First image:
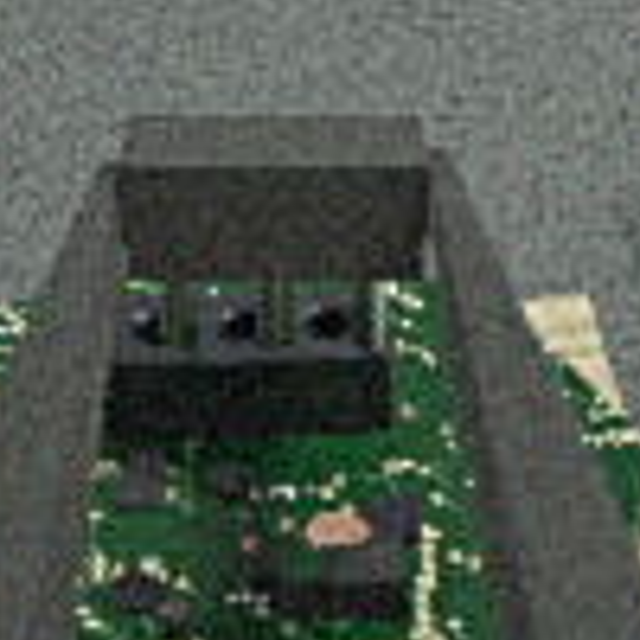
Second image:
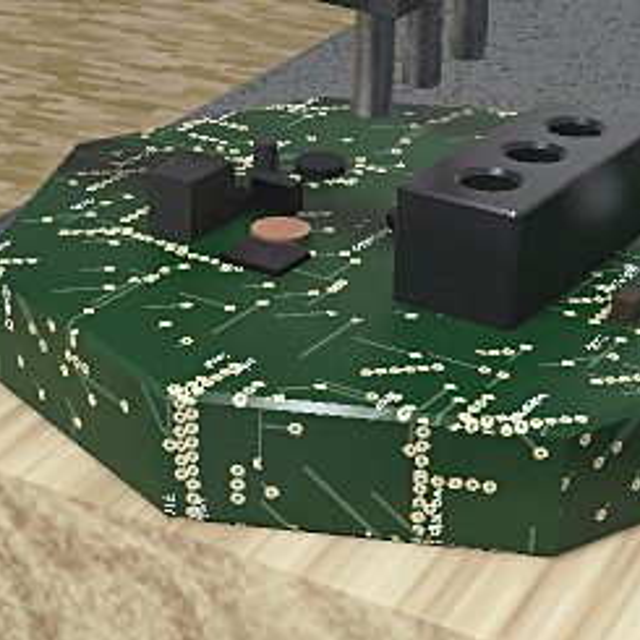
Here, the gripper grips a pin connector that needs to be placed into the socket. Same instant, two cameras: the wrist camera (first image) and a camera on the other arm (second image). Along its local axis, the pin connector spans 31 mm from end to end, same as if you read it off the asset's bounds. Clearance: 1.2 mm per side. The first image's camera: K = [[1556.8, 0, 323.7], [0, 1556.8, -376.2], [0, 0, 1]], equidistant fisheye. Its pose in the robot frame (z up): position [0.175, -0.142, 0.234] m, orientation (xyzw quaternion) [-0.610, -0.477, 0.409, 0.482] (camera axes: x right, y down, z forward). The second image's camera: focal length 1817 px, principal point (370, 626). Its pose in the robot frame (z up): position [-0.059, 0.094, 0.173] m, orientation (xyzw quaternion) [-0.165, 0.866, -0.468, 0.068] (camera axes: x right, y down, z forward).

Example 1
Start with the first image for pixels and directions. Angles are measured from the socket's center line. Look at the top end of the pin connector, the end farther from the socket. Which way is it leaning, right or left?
Right
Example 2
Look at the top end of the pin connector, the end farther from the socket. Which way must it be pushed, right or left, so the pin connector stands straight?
Left
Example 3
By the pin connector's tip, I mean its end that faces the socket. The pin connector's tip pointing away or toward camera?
toward
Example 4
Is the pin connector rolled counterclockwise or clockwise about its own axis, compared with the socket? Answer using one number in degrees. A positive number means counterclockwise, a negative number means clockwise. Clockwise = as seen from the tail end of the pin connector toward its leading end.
0
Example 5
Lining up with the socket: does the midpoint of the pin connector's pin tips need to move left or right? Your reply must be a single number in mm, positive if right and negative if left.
-4.2
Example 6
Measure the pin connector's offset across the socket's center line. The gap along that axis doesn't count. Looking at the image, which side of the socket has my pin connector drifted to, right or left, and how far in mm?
Right, 4.2 mm
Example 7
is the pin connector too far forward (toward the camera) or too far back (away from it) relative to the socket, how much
too far forward, 14.0 mm
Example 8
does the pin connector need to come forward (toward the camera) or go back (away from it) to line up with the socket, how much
back, 14.0 mm
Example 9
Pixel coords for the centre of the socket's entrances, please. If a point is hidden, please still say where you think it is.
(242, 324)
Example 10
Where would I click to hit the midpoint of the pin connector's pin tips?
(275, 341)
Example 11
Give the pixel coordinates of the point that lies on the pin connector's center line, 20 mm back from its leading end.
(274, 215)
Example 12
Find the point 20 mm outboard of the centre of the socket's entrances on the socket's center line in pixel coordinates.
(233, 208)
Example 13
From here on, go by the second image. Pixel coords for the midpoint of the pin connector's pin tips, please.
(421, 81)
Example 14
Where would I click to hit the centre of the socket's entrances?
(533, 151)
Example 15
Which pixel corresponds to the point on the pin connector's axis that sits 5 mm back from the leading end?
(423, 41)
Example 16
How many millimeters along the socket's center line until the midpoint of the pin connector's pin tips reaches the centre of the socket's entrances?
7.4 mm
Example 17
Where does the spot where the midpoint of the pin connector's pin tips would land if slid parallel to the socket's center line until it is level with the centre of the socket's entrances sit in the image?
(418, 140)
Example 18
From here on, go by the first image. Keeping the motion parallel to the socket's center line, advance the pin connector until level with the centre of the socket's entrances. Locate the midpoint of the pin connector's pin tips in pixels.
(278, 383)
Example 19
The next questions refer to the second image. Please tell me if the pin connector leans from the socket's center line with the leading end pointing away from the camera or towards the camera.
away
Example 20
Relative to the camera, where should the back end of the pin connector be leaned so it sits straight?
Away from the camera
